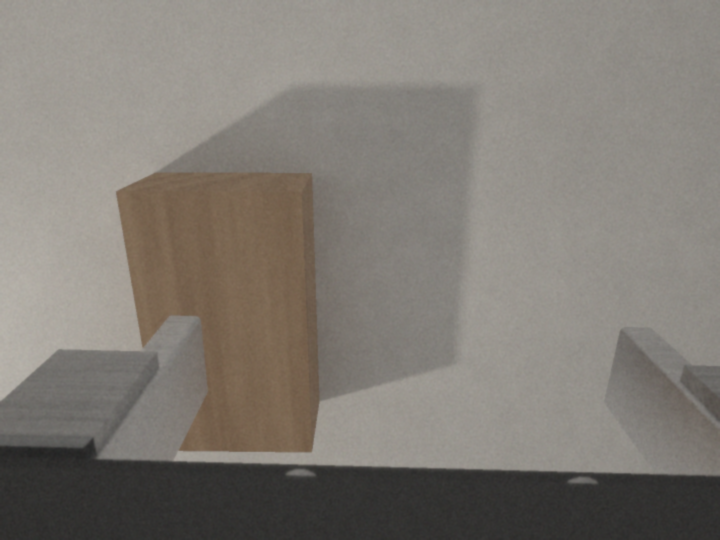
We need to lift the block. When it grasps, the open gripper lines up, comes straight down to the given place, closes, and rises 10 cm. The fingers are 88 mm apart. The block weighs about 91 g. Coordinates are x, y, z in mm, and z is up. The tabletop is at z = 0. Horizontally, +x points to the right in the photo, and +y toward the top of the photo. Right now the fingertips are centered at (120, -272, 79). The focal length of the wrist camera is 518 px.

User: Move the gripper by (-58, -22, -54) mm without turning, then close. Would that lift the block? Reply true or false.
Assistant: true
